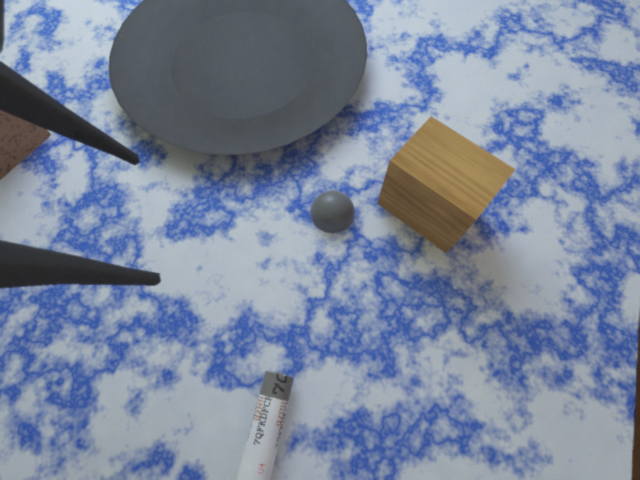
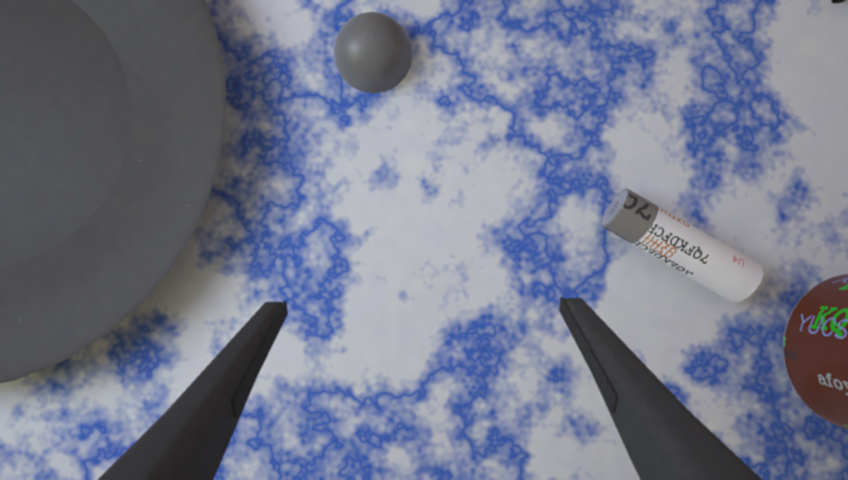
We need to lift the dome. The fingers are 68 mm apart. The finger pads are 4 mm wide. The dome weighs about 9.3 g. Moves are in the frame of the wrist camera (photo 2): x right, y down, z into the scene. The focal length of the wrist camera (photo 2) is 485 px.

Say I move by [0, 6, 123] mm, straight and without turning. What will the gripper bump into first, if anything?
The table
